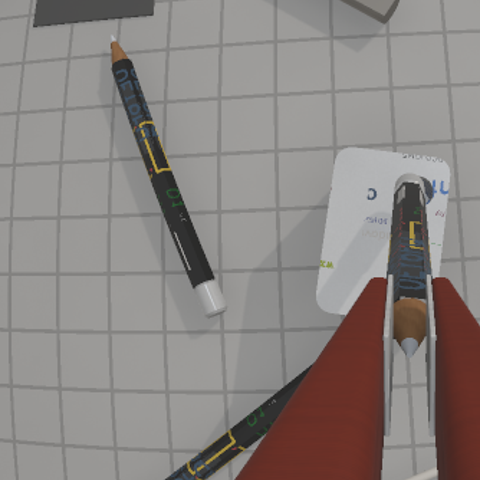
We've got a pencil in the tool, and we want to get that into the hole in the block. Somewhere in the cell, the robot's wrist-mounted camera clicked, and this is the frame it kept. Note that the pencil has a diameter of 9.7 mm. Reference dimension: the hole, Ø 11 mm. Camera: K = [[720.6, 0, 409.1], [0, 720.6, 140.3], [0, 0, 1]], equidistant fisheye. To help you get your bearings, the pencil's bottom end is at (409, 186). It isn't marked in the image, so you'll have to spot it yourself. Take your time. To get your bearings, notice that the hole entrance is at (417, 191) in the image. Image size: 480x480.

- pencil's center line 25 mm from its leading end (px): (409, 204)
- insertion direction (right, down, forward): [-0.02, 0.26, 0.97]
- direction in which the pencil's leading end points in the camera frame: [0.00, -0.15, 0.99]
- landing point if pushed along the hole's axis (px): (409, 191)

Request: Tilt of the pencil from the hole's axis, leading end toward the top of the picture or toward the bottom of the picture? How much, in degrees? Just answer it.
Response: 23.5° up

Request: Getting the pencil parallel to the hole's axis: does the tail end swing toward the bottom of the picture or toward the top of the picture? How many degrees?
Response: 23.5° up

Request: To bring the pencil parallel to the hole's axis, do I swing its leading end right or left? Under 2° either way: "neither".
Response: neither
